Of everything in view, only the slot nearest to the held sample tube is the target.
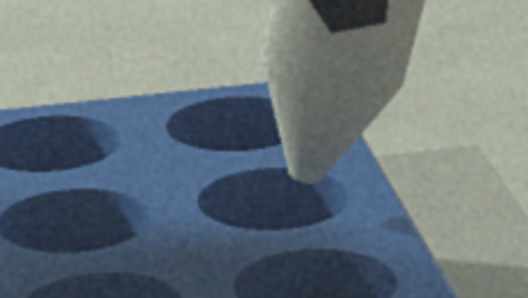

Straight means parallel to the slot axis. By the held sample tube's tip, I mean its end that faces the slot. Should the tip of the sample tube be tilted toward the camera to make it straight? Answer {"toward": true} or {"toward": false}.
{"toward": true}

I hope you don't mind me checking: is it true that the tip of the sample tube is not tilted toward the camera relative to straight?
Yes

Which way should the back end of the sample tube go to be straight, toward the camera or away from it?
Away from the camera, by 10°.

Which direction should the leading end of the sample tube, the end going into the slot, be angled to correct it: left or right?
right

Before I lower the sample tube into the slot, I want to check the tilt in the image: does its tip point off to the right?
No

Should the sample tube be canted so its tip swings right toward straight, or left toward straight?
Right

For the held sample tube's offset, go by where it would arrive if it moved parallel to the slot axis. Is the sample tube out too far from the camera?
No

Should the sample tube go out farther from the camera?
Yes

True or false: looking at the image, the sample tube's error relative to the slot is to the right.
True

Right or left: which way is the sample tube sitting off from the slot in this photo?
right

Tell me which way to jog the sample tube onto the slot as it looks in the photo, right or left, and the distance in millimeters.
Left, 6.1 millimeters
